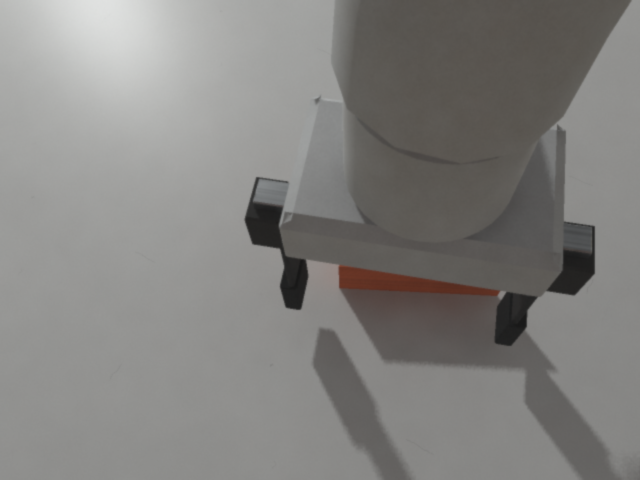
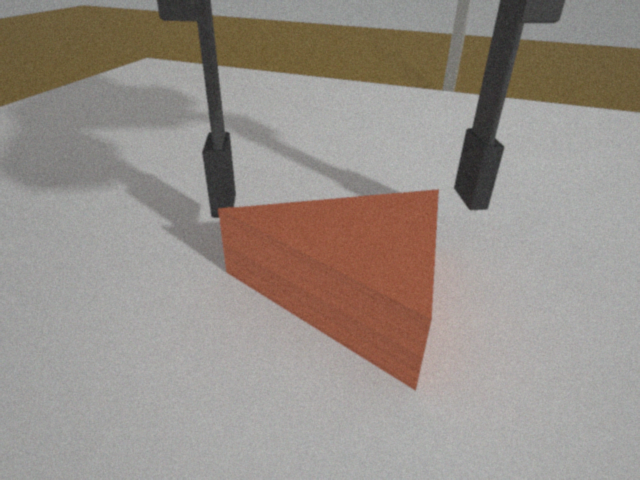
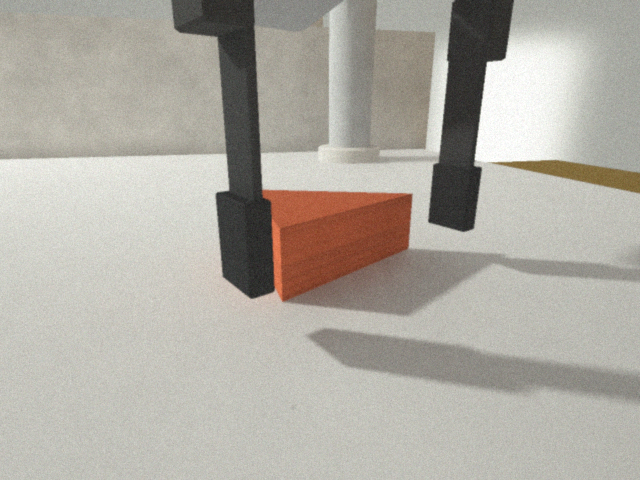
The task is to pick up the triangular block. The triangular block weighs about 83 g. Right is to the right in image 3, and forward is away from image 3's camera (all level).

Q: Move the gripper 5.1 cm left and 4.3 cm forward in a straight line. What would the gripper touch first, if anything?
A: The triangular block
